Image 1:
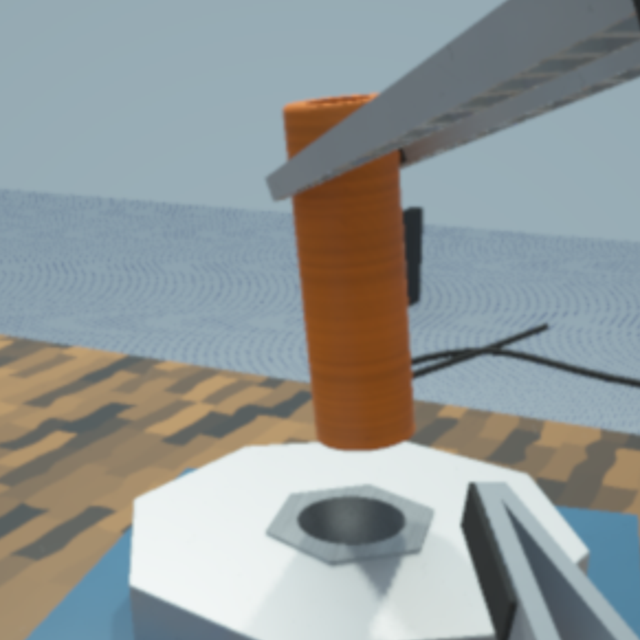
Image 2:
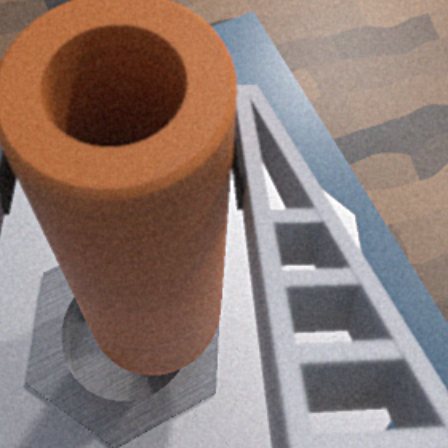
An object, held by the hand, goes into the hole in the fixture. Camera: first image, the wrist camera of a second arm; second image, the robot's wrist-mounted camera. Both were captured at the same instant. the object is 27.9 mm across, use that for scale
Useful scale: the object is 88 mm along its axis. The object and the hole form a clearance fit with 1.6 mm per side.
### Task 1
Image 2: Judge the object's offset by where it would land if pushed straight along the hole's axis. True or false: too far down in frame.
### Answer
False
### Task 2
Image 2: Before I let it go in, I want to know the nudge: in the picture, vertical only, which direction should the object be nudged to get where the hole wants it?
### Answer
Down
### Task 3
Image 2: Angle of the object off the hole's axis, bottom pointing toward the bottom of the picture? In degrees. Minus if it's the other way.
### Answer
+4
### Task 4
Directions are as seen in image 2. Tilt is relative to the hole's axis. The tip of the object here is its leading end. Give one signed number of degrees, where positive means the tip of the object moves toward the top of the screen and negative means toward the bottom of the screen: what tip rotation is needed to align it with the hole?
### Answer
4
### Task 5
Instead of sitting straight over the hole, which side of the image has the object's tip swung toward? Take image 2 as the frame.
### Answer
Right
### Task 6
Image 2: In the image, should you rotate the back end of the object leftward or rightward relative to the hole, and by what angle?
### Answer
Rightward, 4°
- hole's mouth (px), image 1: (351, 519)
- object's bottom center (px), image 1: (365, 432)
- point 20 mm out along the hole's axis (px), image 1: (352, 454)
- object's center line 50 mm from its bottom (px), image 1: (350, 254)
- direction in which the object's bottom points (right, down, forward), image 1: [0.09, 0.91, 0.41]
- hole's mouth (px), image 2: (127, 330)
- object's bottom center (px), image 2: (155, 306)
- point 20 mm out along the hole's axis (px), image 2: (125, 313)
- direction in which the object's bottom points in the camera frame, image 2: [-0.05, 0.55, 0.84]
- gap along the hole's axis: 25 mm
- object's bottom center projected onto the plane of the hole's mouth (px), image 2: (154, 328)
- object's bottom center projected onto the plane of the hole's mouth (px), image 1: (364, 511)
